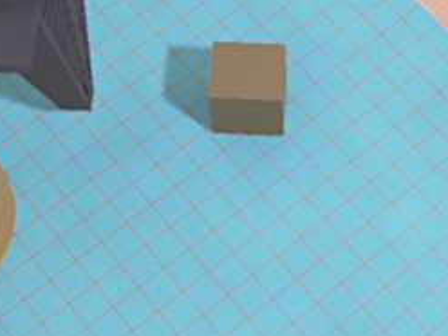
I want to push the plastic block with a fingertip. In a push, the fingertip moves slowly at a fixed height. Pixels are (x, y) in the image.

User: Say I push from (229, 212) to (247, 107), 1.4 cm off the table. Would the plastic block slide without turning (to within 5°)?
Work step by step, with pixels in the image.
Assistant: In the image, it goes mostly up.
The center of mass is at (249, 89).
The push's line passes through the center of mass.
Pushing up, through the center of mass, slides it with almost no turn.
Answer: Yes
